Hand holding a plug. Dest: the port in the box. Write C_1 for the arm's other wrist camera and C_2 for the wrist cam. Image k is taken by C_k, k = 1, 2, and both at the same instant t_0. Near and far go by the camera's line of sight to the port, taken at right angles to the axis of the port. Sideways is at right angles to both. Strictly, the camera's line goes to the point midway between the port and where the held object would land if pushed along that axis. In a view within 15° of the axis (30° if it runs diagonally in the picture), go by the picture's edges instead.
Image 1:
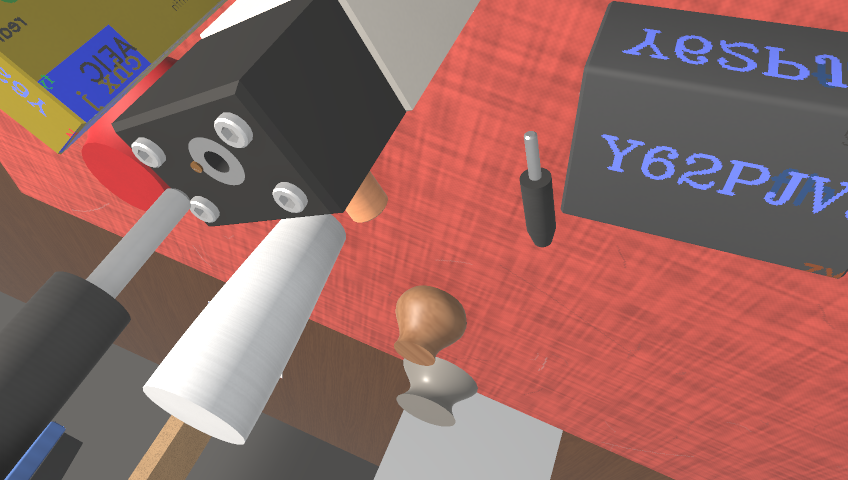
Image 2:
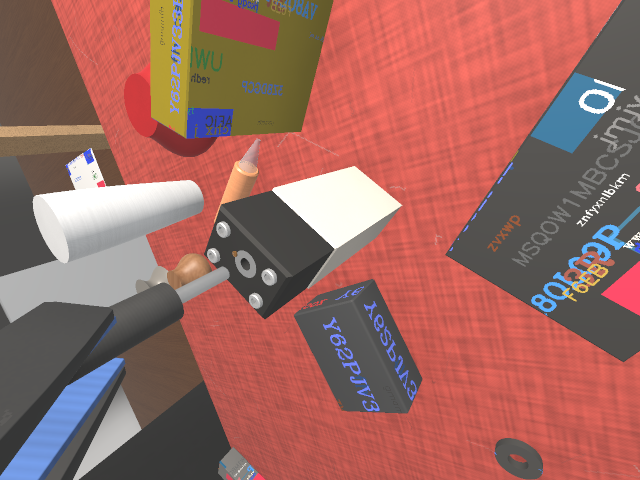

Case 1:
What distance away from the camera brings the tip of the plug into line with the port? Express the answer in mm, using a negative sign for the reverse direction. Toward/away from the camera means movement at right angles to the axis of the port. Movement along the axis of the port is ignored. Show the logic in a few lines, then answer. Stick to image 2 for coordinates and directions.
Image 2: tip at (226, 272), port at (245, 264)
Image 1: tip at (180, 195), port at (216, 162)
Let g be the gap along the axis, d the offset away from image 2's camera, and s the offset downward in image 2
s ≈ -0.5 mm
In image 2 it looks 5.9 mm out along the axis: 0.8 g + 0.6 d = 5.9
In image 1 it looks -0.7 mm across the axis (right is positive): 0.7 d + 0.72 s = -0.7
Solving: g = 7.7 mm, d = -0.5 mm
Answer: 0.5
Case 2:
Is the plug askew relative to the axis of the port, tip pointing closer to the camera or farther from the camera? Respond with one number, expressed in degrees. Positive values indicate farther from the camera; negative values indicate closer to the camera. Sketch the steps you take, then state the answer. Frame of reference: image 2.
If it were straight, the plug would be seen about 57° from end-on
It's seen about 56° from end-on
Its tail end leans 57 - 56 = 1° closer to the camera, so its tip points farther from the camera
Answer: 1
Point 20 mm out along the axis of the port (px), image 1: (128, 266)
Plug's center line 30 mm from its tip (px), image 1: (18, 384)
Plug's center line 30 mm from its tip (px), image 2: (120, 327)
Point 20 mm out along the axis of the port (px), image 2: (189, 292)
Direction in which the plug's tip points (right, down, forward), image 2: [0.53, -0.32, 0.79]
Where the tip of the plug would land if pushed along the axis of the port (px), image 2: (245, 262)
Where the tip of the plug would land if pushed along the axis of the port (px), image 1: (212, 158)
